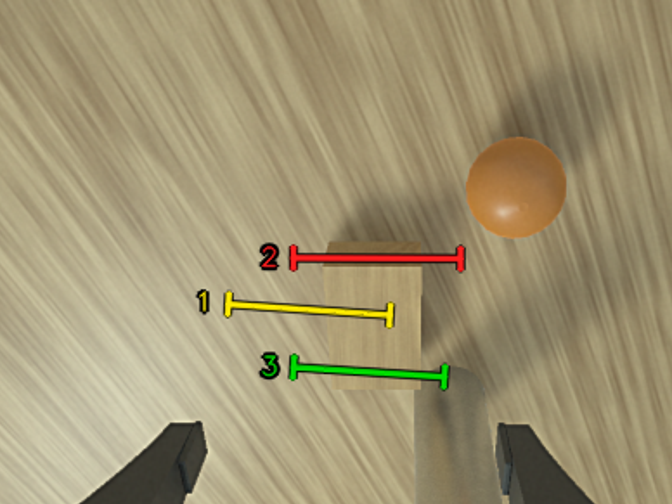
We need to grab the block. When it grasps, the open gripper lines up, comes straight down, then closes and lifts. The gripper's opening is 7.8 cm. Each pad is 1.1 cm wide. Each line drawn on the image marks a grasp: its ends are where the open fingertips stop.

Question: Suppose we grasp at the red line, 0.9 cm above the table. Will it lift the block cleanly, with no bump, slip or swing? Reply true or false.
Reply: true
